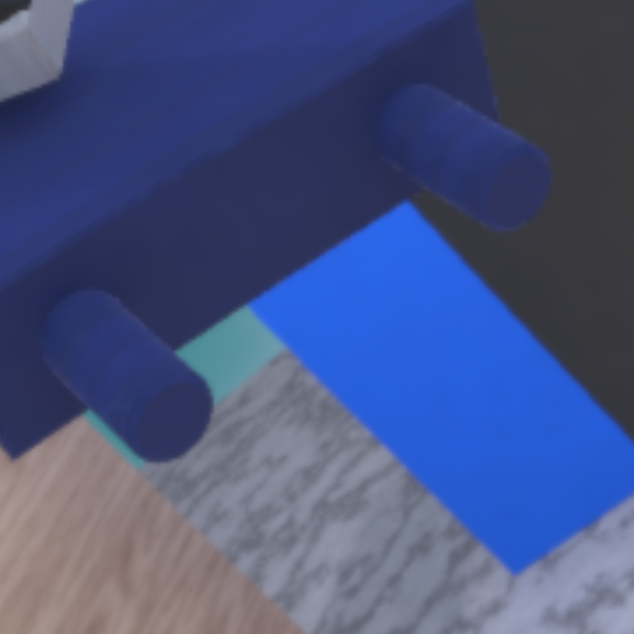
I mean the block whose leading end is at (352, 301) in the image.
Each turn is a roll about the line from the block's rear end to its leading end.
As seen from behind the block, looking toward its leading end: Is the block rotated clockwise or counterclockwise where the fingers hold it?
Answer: counterclockwise
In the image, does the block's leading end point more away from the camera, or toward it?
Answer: toward
